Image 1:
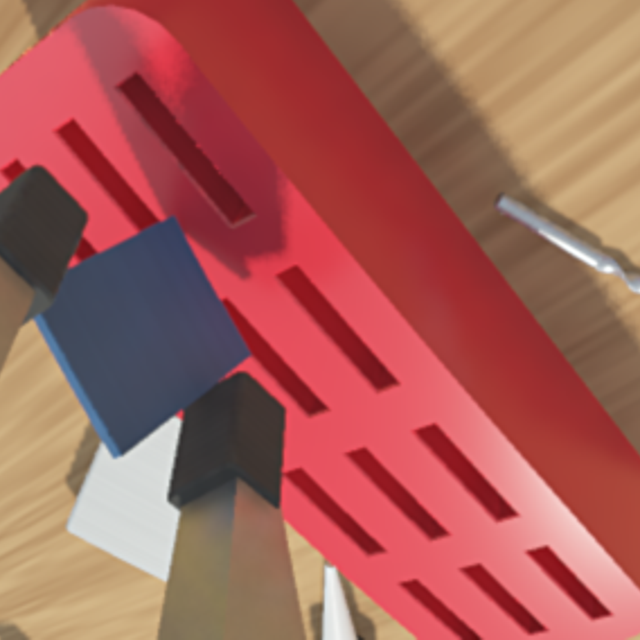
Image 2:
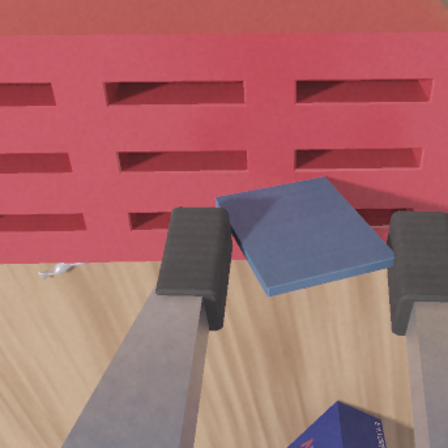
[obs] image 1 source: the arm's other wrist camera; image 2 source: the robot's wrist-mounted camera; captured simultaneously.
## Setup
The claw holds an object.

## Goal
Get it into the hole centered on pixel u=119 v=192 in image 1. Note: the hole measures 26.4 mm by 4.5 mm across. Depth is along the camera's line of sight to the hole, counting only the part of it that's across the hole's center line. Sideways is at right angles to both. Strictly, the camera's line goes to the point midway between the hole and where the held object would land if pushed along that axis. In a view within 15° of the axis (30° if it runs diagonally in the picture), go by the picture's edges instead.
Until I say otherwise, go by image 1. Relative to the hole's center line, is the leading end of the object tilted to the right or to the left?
right
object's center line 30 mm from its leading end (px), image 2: (330, 270)
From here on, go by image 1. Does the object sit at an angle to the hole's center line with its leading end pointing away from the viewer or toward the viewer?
away
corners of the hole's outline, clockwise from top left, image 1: (54, 131), (72, 118), (184, 251), (165, 261)
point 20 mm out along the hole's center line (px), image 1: (59, 272)
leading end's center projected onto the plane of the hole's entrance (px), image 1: (217, 270)
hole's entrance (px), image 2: (358, 159)
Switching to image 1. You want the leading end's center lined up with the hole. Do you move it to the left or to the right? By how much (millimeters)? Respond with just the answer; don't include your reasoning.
left, 19 mm
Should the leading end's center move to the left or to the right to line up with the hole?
left
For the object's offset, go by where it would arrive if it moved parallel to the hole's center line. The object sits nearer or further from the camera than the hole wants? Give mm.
Further, 2 mm.
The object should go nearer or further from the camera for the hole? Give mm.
Nearer, 2 mm.
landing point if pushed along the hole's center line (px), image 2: (270, 180)
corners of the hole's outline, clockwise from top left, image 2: (295, 150), (423, 149), (420, 168), (295, 170)
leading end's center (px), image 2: (270, 190)
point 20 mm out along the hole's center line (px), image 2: (372, 211)
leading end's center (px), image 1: (208, 287)
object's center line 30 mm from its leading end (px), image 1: (79, 369)
